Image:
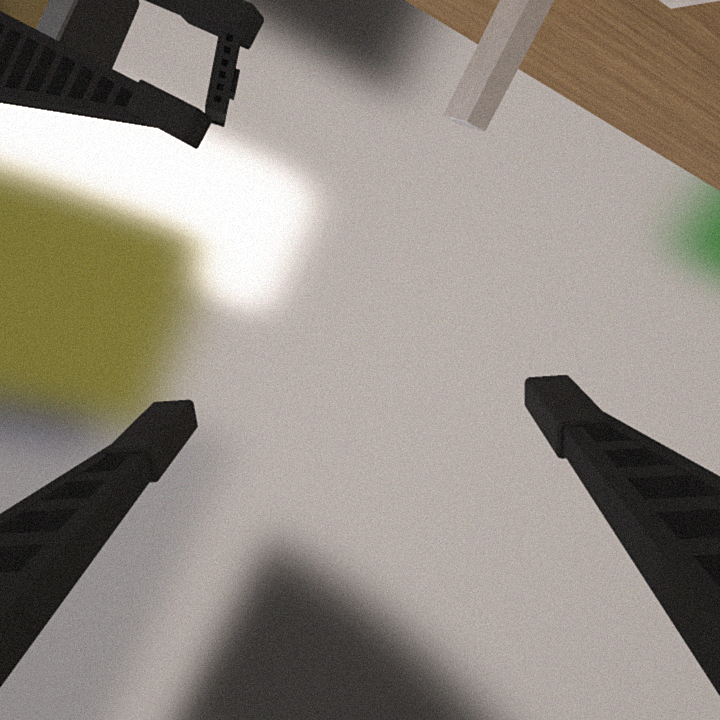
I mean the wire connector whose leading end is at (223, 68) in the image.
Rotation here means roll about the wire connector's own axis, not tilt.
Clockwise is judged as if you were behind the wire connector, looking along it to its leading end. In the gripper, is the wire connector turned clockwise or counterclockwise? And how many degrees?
16° clockwise
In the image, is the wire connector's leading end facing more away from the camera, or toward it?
Toward
